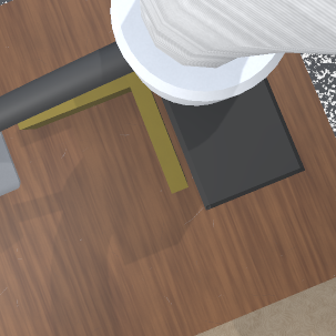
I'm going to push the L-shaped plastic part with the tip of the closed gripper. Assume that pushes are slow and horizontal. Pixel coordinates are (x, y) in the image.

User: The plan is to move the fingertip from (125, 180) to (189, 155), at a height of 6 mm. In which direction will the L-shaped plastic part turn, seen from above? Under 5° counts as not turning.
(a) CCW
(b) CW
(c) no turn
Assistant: a
